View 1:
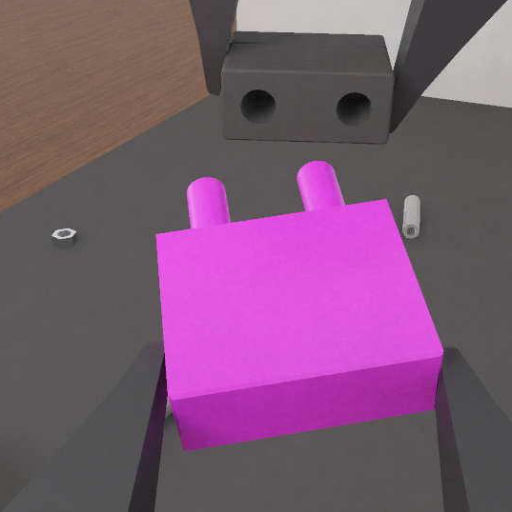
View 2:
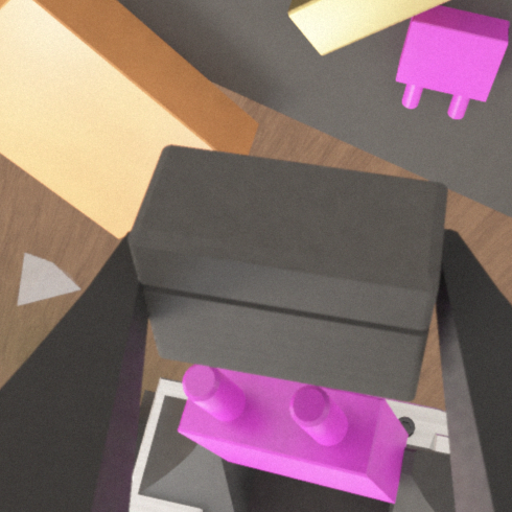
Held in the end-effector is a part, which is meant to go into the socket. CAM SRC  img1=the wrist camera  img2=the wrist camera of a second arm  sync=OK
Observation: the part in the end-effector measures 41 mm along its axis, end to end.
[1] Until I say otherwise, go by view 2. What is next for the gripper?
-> Tilt the part's rear end 14° to the left and 10° toward the viewer, pivoting on its tip. Roll it 6° clockwise, as seen from its rear end. Shift the part 6 mm to the right and 4 mm toward the viewer. Then guide it straight in.
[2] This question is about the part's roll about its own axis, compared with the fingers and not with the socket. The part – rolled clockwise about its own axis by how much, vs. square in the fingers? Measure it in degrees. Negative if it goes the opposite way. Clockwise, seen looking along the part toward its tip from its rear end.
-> -3
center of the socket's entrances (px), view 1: (306, 108)
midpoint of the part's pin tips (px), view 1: (260, 181)
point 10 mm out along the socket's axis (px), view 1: (305, 130)
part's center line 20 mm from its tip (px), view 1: (281, 277)
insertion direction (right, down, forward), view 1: [0.04, -0.55, 0.84]
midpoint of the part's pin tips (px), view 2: (253, 392)
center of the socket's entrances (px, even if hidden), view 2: (294, 330)
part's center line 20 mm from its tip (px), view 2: (288, 423)
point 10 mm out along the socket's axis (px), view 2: (294, 370)
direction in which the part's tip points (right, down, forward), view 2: [-0.24, -0.49, -0.84]
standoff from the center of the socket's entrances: 24 mm
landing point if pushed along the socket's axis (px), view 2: (243, 302)
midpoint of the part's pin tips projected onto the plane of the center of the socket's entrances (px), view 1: (267, 120)
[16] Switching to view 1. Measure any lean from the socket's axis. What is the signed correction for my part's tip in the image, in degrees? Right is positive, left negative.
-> 12°
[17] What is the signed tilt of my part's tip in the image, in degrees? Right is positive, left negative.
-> -12°
